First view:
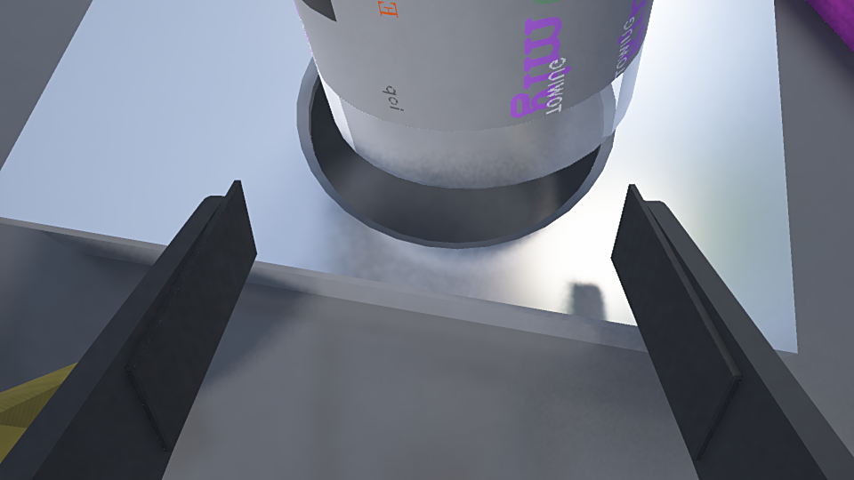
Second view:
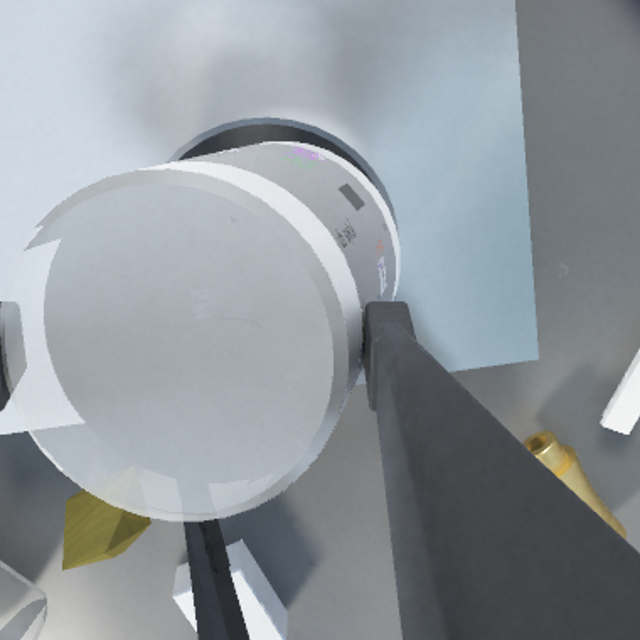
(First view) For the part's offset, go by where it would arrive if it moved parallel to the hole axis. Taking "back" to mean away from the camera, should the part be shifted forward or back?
back
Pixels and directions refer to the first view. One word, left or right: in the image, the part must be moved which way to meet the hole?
left
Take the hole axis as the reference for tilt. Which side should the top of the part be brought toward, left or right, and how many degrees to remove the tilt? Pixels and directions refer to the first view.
Right, 7°
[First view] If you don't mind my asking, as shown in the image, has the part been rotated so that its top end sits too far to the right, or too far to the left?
Its top end sits 7° too far to the left.
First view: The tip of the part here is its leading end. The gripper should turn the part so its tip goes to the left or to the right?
So the tip goes to the left.
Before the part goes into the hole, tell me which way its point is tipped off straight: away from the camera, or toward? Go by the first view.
Toward
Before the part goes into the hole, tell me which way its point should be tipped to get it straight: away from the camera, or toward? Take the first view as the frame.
Away
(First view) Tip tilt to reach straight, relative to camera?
13° away from the camera.
